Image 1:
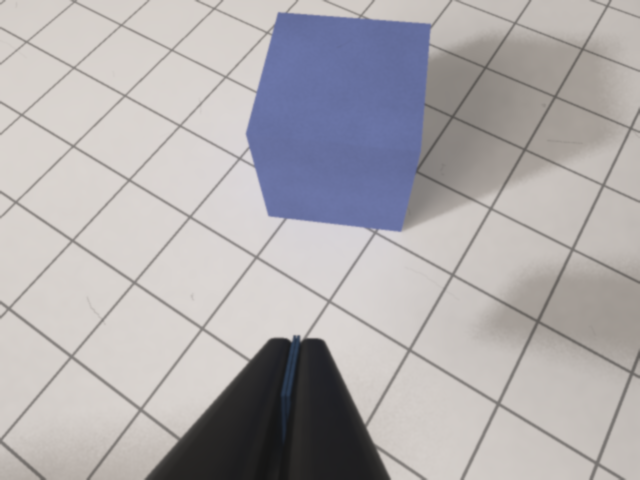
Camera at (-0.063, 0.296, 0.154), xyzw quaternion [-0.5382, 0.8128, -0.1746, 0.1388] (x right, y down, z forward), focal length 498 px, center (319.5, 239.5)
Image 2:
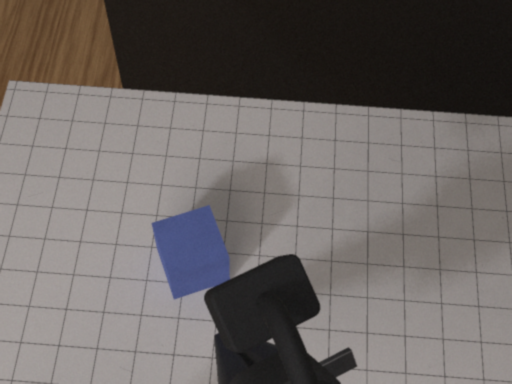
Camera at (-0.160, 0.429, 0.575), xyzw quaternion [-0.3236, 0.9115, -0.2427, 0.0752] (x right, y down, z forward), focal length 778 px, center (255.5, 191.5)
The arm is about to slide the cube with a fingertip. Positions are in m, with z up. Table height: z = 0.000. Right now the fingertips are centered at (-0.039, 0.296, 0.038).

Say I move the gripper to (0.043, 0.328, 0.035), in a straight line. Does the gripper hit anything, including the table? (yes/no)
no
